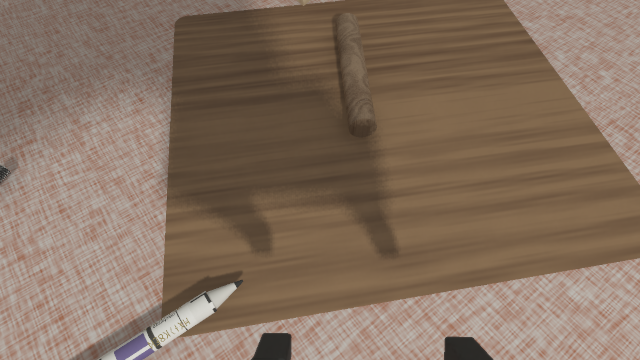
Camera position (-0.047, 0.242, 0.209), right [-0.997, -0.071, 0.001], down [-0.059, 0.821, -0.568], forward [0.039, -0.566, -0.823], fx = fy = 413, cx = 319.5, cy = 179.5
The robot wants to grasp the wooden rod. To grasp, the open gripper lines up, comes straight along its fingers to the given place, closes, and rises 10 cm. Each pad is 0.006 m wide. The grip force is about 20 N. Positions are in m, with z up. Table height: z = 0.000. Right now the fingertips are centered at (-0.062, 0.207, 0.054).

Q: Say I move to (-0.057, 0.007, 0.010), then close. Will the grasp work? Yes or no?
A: Yes

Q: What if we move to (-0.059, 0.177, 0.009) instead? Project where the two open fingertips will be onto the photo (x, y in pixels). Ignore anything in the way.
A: (297, 302) and (409, 305)

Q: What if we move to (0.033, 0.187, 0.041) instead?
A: (72, 285) and (201, 288)

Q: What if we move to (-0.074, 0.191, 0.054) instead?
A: (327, 303) and (471, 306)

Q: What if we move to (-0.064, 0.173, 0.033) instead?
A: (307, 277) and (429, 279)
